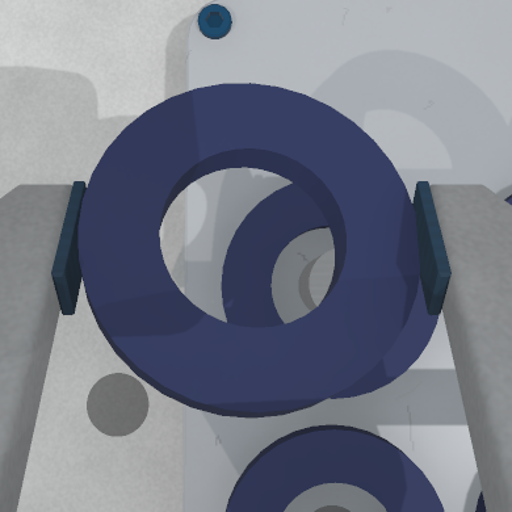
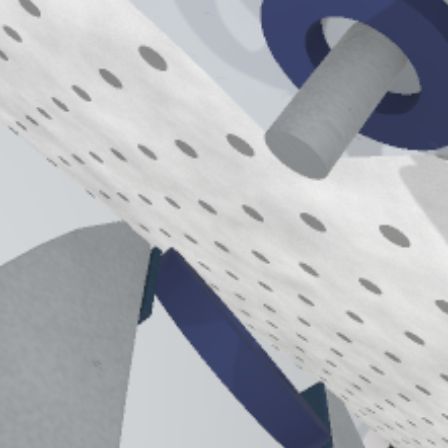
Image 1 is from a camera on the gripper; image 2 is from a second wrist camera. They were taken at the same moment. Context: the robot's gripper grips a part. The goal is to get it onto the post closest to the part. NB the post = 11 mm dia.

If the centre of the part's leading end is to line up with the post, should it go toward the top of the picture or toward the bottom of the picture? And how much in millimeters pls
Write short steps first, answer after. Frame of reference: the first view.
Leading end at (247, 249), post at (345, 283)
Gap along the axis ≈ 25.0 mm
Pushed straight on, it lands at (248, 259)
Its miss has a component of 24.4 px toward the top of the picture
Scale that way ≈ 6.71 px/mm
Offset = 24.4 / 6.71 = 3.6 mm
=> Down, 3.6 mm

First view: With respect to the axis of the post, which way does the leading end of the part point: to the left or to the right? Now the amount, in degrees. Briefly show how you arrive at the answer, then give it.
Leading end at (247, 249)
10 mm back along its center line: (261, 219)
If it were straight, that would be at (247, 243)
The difference has a component of 14.0 px to the right
At about 9.46 px/mm, that's 14.0 / 9.46 = 1.5 mm
Its back end leans asin(1.5 / 10) = 9° that way, so its leading end points to the left
=> Left, 9°

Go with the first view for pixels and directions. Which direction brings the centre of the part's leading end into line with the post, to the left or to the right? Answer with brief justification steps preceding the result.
Leading end at (247, 249), post at (345, 283)
Gap along the axis ≈ 25.0 mm
Pushed straight on, it lands at (248, 259)
Its miss has a component of 97.6 px to the left
Scale that way ≈ 6.68 px/mm
Offset = 97.6 / 6.68 = 14.6 mm
=> Right

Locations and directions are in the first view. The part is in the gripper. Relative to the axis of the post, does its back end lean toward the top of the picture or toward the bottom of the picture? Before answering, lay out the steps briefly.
Leading end at (247, 249)
10 mm back along its center line: (261, 219)
If it were straight, that would be at (247, 243)
The difference has a component of 24.1 px toward the top of the picture
At about 9.43 px/mm, that's 24.1 / 9.43 = 2.6 mm
Its back end leans asin(2.6 / 10) = 15° that way, so its leading end points toward the bottom of the picture
=> Up
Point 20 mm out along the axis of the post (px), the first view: (365, 281)
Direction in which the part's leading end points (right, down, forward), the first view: [-0.15, 0.38, 0.92]
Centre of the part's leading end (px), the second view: (253, 341)
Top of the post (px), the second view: (295, 155)
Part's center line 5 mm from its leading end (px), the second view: (228, 362)
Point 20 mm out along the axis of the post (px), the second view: (216, 262)
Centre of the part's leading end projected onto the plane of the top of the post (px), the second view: (338, 216)

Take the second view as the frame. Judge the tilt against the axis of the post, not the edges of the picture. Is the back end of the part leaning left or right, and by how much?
Left, 15°
